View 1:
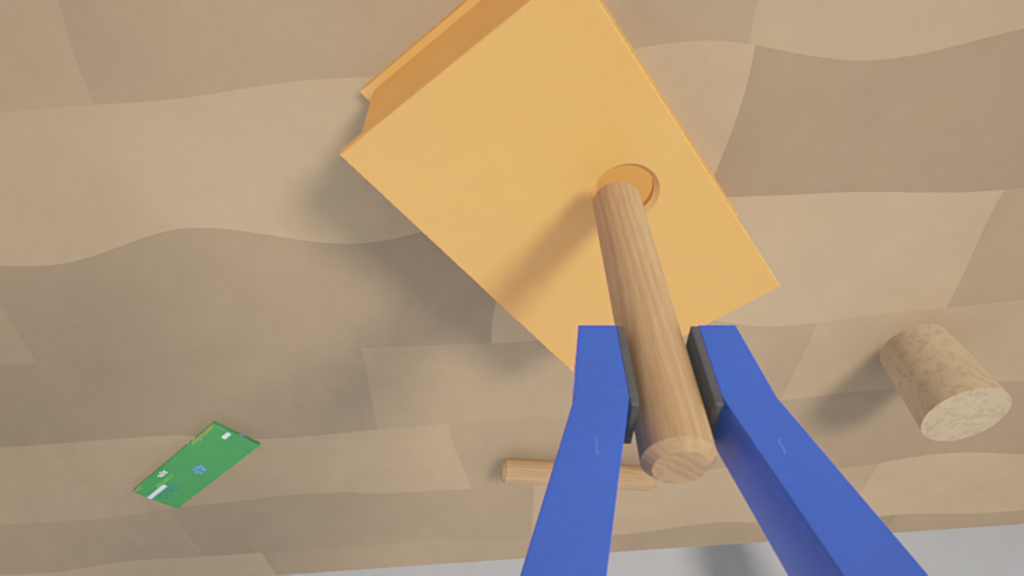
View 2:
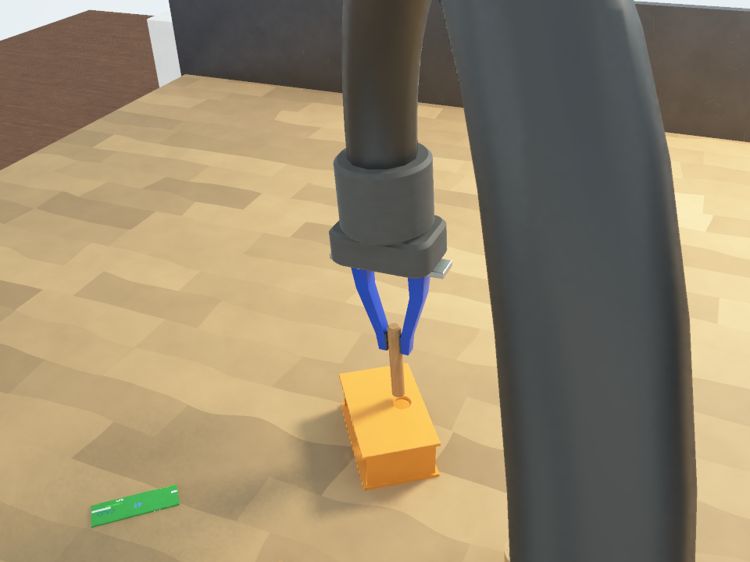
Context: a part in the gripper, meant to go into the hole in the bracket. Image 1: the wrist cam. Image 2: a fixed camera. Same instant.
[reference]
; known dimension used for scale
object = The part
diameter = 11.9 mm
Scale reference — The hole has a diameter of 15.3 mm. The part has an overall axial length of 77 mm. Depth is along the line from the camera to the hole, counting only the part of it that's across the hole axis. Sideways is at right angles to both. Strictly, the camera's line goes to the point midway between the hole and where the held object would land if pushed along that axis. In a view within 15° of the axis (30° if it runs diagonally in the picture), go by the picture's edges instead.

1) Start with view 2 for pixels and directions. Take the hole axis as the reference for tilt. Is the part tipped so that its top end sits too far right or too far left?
left
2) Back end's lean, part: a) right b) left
b
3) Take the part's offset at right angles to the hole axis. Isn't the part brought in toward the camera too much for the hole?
No
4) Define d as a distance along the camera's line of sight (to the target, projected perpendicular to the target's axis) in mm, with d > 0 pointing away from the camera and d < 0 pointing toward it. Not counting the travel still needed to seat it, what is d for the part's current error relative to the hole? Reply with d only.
4.0
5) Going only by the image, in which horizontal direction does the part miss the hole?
Leftward
